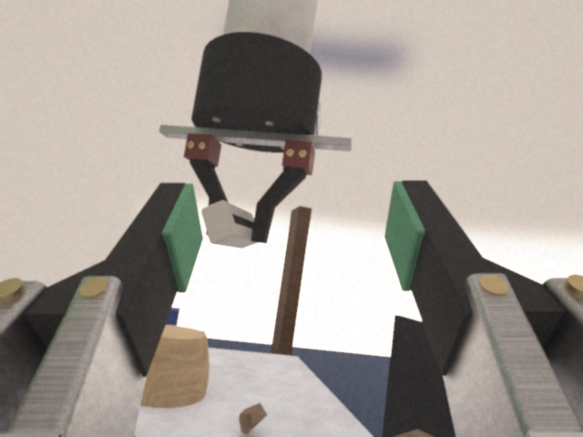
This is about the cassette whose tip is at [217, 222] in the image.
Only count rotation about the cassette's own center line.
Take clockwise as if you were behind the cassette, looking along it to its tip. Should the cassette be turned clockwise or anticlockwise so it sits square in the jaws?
Anticlockwise
